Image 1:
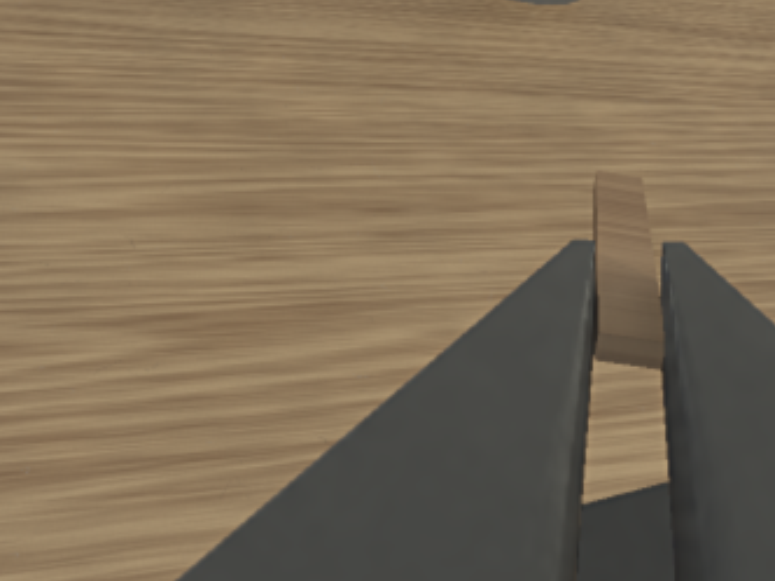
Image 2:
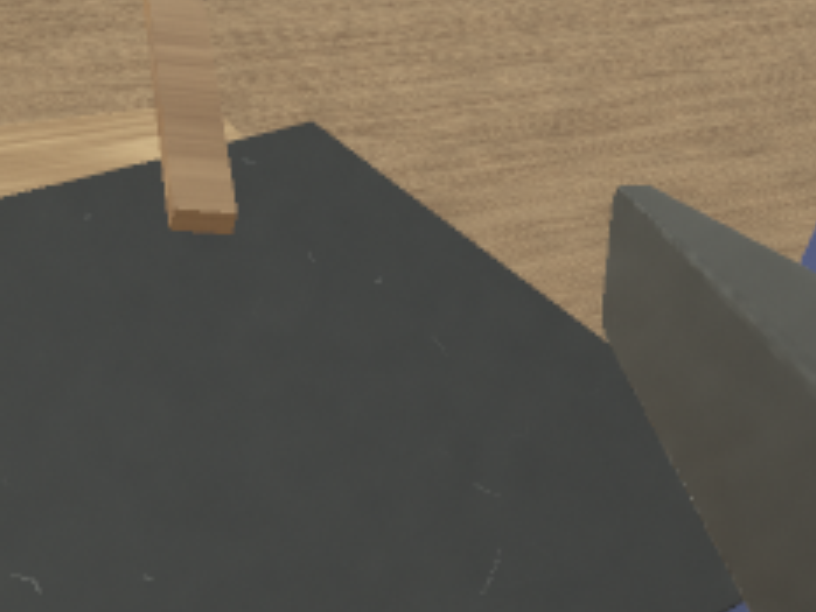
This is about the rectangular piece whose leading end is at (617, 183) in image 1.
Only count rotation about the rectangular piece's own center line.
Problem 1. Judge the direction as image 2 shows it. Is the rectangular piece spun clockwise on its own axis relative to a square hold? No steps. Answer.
no
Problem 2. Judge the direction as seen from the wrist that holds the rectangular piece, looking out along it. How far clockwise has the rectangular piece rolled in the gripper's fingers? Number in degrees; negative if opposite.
+9
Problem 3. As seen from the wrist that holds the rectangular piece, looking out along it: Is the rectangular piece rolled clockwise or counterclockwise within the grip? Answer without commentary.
clockwise
